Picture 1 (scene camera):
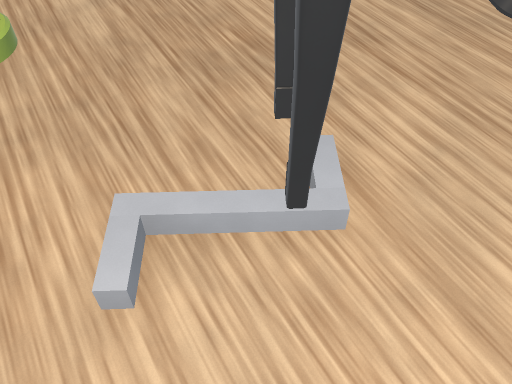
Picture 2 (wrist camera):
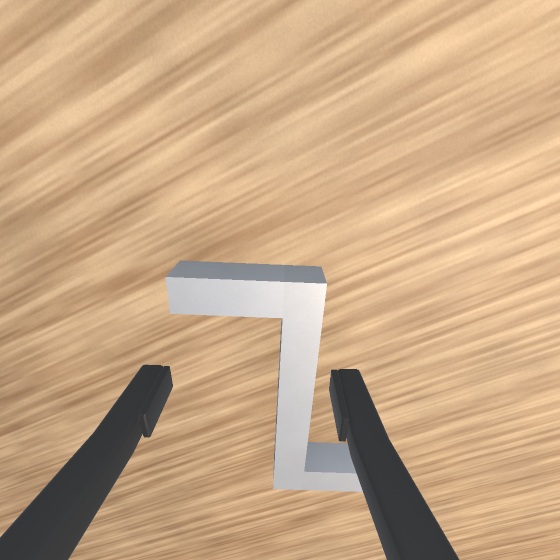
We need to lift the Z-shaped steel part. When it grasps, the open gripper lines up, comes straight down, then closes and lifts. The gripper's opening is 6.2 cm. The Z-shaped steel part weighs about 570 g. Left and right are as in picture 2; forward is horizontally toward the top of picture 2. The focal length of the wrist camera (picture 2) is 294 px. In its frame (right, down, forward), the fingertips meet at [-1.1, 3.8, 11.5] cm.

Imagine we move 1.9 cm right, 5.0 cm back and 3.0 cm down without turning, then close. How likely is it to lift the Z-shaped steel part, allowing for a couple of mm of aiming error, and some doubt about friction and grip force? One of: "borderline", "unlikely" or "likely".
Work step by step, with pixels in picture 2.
Open fingertips: [239, 406] and [350, 408]
Their height above the table: 0.6 cm
Way in: clear.
The fingers overlap it by 1.2 cm from their tips.
Width at the pads: 1.6 cm
Once gripped, the pads press on it head-on.
Weight: about 570 g
Center of mass: [294, 391], 1.5 cm horizontally from the middle of where it's gripped
The pads can hold that.
Answer: likely
